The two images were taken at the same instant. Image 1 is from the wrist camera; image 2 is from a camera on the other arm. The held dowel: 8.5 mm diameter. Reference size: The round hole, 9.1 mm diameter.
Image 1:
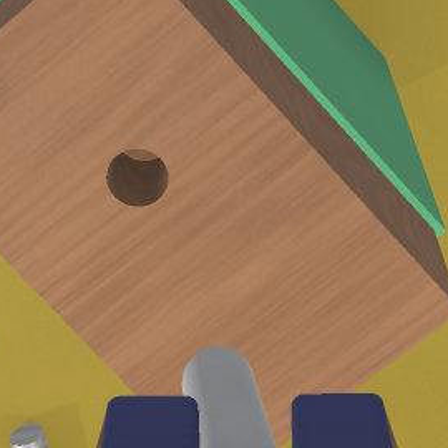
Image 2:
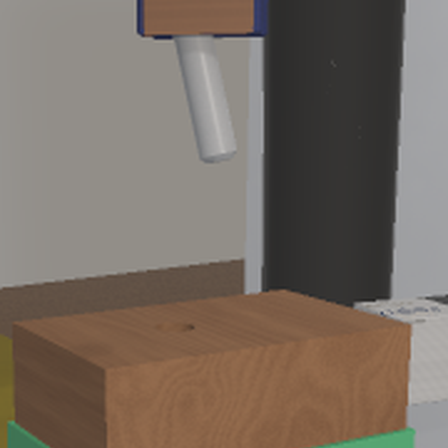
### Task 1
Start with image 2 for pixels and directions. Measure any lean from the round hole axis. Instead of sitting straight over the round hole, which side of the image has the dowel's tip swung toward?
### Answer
Right
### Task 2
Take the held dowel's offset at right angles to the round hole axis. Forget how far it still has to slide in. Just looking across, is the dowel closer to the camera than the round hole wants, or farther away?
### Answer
farther away
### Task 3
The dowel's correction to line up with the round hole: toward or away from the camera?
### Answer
Toward
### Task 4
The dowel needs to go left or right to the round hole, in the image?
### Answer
Left
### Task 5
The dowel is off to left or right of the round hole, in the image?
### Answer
Right
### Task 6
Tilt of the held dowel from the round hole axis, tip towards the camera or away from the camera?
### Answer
towards
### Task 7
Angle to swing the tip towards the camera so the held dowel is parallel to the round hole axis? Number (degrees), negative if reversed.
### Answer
-7
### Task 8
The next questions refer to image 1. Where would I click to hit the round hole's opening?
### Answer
(137, 177)
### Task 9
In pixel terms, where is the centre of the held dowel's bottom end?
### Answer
(217, 378)
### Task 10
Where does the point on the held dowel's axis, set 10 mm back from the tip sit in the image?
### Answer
(225, 412)
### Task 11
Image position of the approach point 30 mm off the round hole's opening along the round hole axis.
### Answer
(121, 288)
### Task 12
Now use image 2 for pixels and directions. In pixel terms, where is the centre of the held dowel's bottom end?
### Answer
(219, 160)
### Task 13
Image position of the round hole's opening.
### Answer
(174, 327)
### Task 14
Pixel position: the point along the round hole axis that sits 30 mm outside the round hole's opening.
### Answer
(175, 193)
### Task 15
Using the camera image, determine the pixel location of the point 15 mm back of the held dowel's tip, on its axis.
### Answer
(205, 95)
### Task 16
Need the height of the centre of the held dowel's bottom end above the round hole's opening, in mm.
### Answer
36
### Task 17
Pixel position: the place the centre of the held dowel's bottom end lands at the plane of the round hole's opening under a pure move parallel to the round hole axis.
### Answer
(217, 317)
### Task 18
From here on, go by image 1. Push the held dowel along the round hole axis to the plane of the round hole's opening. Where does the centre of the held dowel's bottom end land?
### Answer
(218, 229)
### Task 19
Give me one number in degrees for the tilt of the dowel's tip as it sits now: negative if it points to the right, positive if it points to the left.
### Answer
+4°
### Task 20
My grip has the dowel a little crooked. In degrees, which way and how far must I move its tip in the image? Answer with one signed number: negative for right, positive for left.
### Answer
-4°
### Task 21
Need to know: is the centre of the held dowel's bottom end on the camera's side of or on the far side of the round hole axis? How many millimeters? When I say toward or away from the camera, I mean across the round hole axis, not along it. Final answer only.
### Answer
7 mm to the far side
